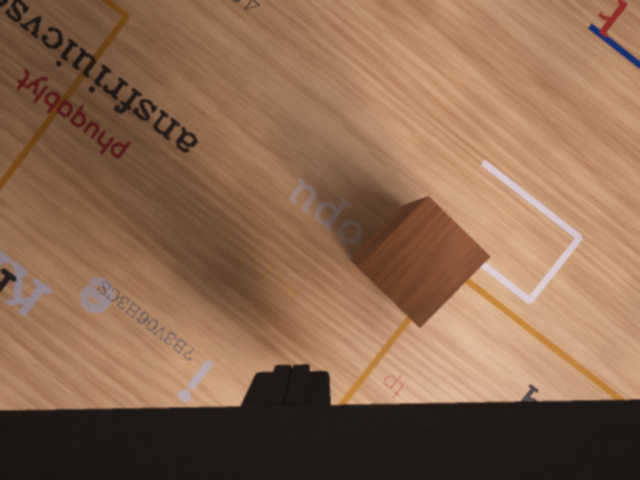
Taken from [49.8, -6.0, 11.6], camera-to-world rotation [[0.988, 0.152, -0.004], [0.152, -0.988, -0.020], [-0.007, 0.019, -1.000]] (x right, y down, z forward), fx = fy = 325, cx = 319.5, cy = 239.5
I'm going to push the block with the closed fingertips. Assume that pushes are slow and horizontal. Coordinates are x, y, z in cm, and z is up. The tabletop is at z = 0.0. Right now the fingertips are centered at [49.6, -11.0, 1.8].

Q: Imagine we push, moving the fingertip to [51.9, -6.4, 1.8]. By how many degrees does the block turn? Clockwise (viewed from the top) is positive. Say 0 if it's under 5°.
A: 16

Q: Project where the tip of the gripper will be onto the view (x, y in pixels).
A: [390, 257]
